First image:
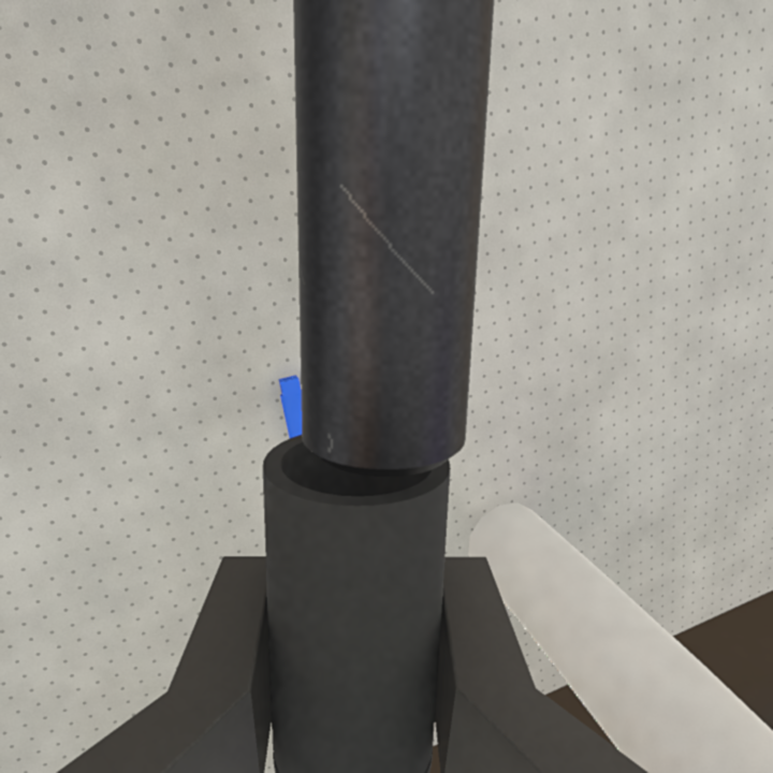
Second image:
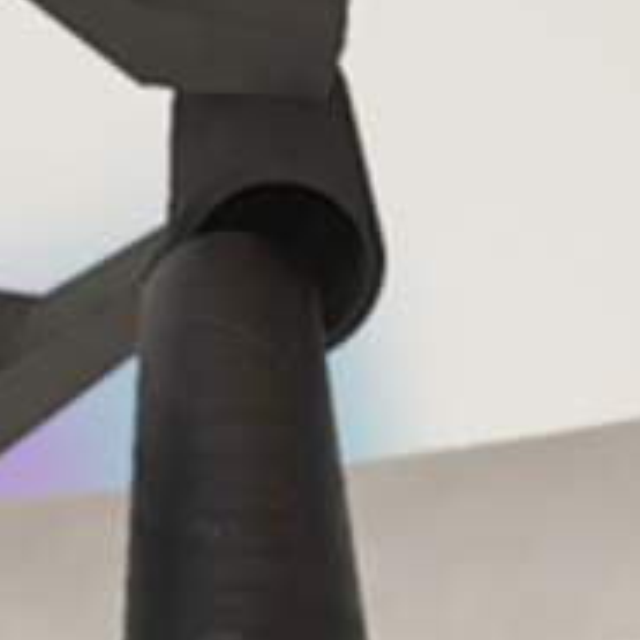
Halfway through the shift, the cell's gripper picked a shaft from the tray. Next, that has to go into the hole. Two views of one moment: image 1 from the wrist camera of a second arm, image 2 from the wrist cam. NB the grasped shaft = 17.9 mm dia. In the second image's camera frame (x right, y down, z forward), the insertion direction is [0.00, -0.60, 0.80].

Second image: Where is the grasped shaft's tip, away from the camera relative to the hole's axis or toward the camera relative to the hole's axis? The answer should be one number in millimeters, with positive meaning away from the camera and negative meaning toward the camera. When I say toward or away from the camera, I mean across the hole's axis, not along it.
2
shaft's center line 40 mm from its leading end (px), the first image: (392, 42)
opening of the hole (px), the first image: (357, 460)
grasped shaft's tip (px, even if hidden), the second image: (229, 310)
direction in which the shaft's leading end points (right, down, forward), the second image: [0.00, -0.59, 0.81]
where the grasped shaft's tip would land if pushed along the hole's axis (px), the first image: (382, 478)
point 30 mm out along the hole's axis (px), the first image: (360, 198)
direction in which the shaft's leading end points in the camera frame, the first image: [-0.02, 0.95, 0.30]
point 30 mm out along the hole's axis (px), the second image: (290, 413)

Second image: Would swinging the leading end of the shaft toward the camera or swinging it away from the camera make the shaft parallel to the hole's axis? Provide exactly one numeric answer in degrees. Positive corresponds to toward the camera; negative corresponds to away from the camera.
0
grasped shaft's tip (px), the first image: (383, 447)
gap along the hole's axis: 4 mm
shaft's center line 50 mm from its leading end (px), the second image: (242, 596)
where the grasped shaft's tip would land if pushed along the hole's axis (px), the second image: (228, 294)
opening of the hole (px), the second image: (276, 267)
